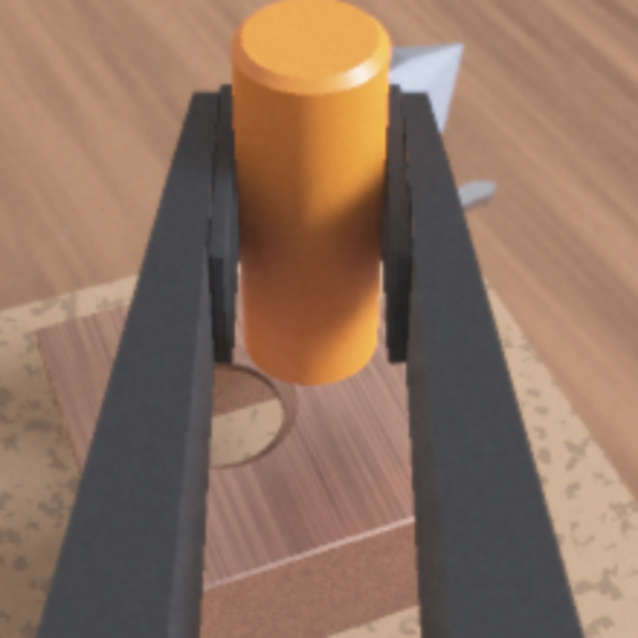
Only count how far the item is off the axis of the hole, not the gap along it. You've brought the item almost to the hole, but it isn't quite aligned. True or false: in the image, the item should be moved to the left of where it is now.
True
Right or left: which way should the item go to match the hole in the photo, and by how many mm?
Left, 12 mm
